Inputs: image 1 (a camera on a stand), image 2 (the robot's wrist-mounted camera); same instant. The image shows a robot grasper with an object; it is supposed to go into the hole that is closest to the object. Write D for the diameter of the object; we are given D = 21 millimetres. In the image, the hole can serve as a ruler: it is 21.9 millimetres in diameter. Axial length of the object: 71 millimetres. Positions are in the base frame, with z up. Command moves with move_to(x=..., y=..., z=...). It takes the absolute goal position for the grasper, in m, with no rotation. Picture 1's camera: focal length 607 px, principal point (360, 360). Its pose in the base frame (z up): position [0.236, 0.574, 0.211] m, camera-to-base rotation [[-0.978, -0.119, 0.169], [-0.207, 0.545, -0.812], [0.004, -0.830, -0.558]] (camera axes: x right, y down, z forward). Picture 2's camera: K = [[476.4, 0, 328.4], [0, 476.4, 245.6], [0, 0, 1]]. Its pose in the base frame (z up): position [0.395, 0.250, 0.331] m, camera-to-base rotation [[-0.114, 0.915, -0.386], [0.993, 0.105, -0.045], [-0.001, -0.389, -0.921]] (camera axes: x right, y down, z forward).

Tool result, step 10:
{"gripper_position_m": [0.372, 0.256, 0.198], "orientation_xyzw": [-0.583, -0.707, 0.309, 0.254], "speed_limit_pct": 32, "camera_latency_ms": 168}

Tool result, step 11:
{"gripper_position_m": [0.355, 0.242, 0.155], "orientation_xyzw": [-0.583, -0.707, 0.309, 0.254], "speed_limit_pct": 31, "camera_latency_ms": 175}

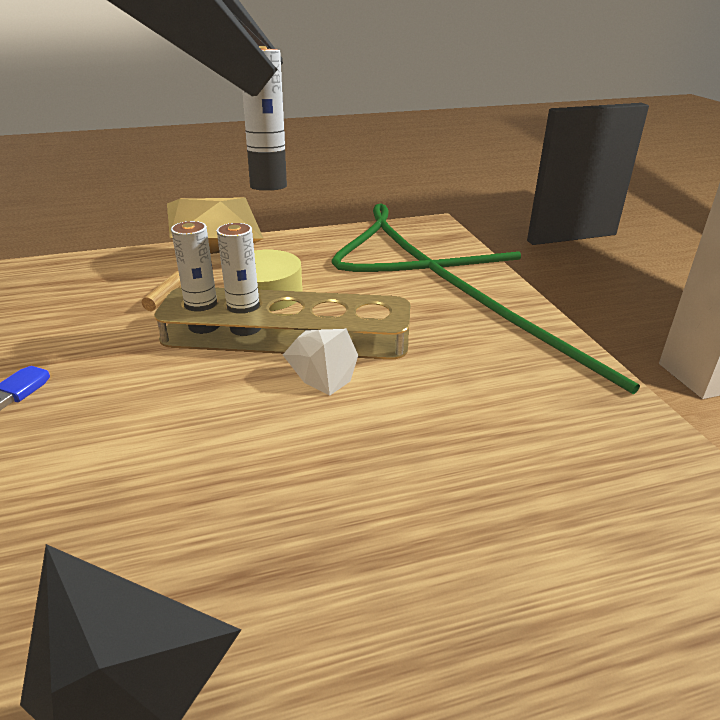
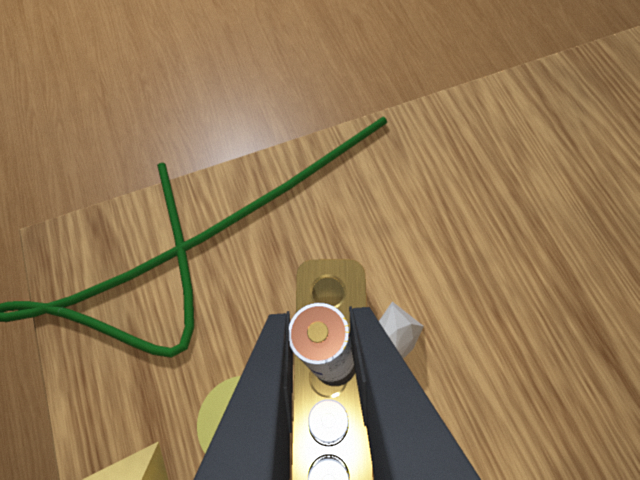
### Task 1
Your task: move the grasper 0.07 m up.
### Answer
move_to(x=0.355, y=0.242, z=0.225)

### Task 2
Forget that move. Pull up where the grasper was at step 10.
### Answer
[0.372, 0.256, 0.198]

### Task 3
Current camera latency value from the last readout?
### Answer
175 ms
